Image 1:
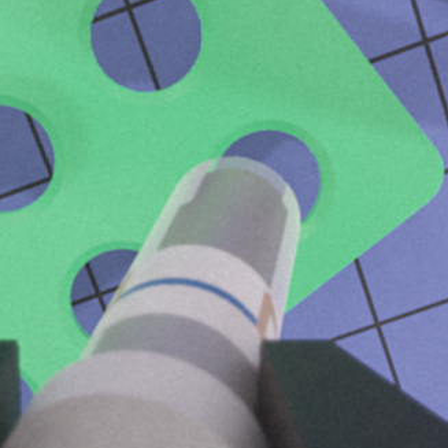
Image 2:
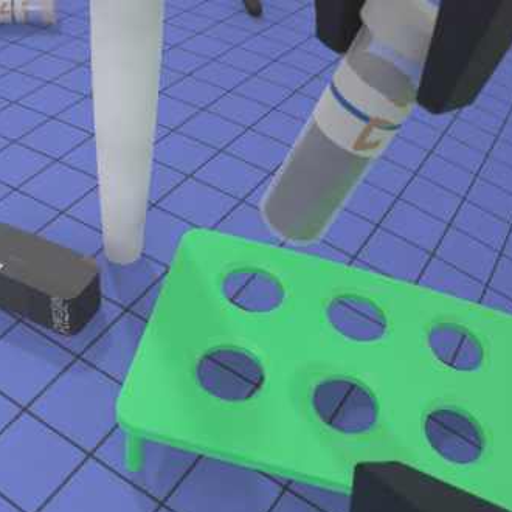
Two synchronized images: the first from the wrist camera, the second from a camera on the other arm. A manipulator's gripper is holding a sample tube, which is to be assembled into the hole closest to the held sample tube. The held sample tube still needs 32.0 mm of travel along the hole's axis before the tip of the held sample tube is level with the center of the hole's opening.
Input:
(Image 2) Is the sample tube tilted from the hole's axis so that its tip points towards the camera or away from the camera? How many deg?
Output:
1° away
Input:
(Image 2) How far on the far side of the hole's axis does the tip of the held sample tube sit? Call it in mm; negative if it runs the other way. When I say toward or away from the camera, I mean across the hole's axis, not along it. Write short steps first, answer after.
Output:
Image 2: tip at (289, 221), hole at (254, 284)
Image 1: tip at (234, 217), hole at (268, 186)
Let g be the gap along the axis, d the offset away from image 2's camera, and s the offset to the right in image 2
s ≈ 5.6 mm
In image 2 it looks 18.2 mm out along the axis: 0.71 g + 0.7 d - 0.01 s = 18.2
In image 1 it looks 1.1 mm out along the axis: 0.21 g + 0.97 d + 0.11 s = 1.1
Solving: g = 32.1 mm, d = -6.4 mm
Final answer: -6.4
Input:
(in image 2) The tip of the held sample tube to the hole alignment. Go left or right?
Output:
left
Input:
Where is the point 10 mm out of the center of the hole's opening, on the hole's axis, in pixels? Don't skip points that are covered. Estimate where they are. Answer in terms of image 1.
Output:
(275, 197)
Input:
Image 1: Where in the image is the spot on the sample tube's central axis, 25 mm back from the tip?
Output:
(206, 293)
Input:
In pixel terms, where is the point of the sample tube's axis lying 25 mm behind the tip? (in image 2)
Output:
(334, 152)
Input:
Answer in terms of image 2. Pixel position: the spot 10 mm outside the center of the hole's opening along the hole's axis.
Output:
(259, 260)
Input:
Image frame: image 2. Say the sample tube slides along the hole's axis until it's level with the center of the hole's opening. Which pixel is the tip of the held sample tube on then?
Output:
(268, 304)
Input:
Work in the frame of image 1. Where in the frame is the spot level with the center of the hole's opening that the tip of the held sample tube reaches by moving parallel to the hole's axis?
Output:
(219, 178)
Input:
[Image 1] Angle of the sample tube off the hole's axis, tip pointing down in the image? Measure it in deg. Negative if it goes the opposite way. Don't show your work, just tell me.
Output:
-9
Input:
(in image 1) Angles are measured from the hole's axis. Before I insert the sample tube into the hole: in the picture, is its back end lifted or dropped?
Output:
Dropped
